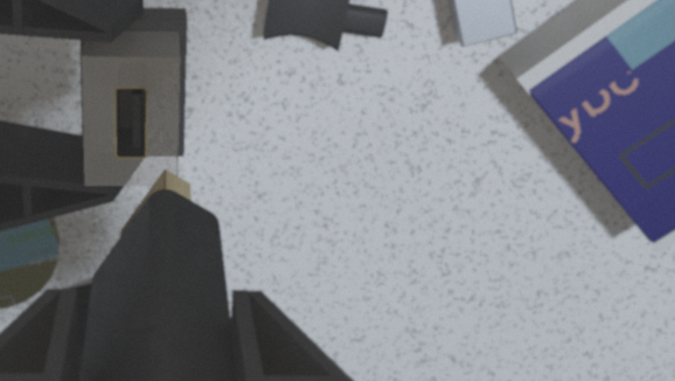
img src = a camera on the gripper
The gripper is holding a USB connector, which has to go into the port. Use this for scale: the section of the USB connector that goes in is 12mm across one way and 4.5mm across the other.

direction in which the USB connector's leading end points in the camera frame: [0.00, -0.40, 0.92]
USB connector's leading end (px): (155, 207)
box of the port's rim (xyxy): [116, 88, 145, 157]
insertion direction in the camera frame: [0.00, -0.40, 0.92]
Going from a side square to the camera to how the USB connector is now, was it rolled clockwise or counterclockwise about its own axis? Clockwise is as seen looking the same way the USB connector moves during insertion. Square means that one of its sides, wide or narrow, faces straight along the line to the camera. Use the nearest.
clockwise
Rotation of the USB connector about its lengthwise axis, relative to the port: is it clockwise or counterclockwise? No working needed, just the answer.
clockwise
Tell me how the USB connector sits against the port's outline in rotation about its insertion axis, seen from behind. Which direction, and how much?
Clockwise, 31.9 degrees
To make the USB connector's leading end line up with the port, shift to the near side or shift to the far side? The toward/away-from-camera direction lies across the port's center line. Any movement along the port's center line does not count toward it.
near side
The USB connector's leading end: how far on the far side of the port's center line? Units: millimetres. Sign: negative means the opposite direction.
+2.5
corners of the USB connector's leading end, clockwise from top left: (164, 167), (191, 183), (146, 244), (120, 230)
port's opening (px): (131, 123)
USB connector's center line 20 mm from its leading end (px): (154, 286)
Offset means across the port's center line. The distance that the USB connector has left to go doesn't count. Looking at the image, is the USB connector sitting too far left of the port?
No
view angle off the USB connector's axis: 29.0 deg
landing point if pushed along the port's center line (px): (156, 137)
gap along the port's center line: 23.7 mm
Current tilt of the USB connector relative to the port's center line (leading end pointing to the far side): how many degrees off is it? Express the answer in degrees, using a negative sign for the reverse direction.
0.0
